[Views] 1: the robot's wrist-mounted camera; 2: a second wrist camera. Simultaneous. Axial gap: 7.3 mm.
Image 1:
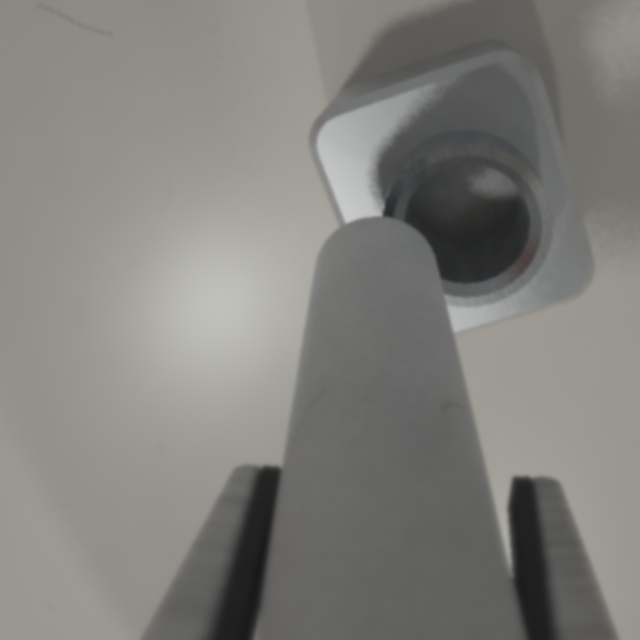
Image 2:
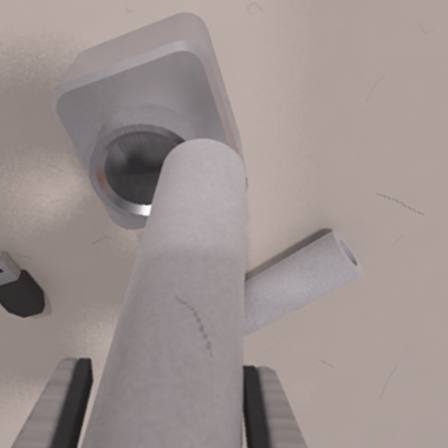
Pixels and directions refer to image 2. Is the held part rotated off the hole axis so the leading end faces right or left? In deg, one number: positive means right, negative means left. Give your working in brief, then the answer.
Leading end at [203, 176]
50 mm back along its center line: [169, 399]
If it were straight, that would be at [208, 402]
The difference has a component of 38.9 px left
At about 8.51 px/mm, that's 38.9 / 8.51 = 4.6 mm
Its rear end leans asin(4.6 / 50) = 5° that way, so its leading end points right
Answer: 5

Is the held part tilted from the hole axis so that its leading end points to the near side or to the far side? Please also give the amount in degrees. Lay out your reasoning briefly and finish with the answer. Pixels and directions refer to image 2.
If it were straight, the held part would be seen about 32° from end-on
It's seen about 32° from end-on
Its rear end leans 32 - 32 = 0°
Answer: 0°

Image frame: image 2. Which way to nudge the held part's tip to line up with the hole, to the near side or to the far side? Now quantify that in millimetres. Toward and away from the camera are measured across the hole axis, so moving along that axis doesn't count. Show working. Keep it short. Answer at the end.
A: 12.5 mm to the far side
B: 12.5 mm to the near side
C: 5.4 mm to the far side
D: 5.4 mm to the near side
Image 2: leading end at [203, 176], hole at [144, 175]
Image 1: leading end at [375, 274], hole at [467, 228]
Let g be the gap along the axis, d the offset away from image 2's camera, and s the offset to the right in image 2
s ≈ 12.5 mm
In image 2 it looks -1.9 mm out along the axis: 0.53 g + 0.84 d - 0.1 s = -1.9
In image 1 it looks 4.7 mm out along the axis: 0.33 g - 0.92 d - 0.21 s = 4.7
Solving: g = 7.3 mm, d = -5.4 mm
Answer: C

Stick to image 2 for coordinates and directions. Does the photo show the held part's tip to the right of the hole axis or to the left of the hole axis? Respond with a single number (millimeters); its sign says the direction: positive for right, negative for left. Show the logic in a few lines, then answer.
Leading end at [203, 176], hole at [144, 175]
Gap along the axis ≈ 7.3 mm
Pushed straight in, it lands at [202, 158]
Its miss has a component of 56.8 px right
Scale that way ≈ 4.54 px/mm
Offset = 56.8 / 4.54 = 12.5 mm
Answer: 12.5

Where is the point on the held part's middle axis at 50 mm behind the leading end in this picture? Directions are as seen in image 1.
[385, 520]

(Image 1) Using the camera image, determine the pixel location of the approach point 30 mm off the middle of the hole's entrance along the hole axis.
[478, 320]

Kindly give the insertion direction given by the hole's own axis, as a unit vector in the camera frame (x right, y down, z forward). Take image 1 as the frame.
[0.06, -0.37, 0.93]

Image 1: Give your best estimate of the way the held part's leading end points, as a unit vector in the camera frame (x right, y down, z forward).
[-0.03, -0.36, 0.93]

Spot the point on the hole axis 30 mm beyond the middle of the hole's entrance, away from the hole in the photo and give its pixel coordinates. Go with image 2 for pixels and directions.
[129, 267]

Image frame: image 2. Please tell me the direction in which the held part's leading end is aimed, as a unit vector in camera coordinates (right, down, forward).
[0.15, -0.61, 0.78]

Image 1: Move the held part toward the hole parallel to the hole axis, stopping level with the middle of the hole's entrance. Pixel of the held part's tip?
[379, 256]

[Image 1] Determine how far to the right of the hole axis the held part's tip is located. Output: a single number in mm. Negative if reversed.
-12.7

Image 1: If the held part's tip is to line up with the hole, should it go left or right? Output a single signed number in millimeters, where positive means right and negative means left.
12.7

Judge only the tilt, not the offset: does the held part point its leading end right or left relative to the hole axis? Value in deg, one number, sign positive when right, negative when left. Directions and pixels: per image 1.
-5

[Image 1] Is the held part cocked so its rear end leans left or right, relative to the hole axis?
right
